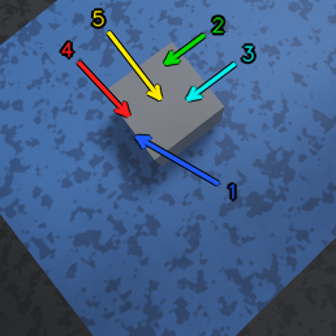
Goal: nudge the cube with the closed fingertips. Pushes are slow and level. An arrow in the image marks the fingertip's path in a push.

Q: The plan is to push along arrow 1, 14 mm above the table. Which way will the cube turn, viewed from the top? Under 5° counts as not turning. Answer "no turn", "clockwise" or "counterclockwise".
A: clockwise

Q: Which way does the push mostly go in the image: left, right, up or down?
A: left

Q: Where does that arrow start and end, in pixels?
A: From (217, 183) to (137, 137)
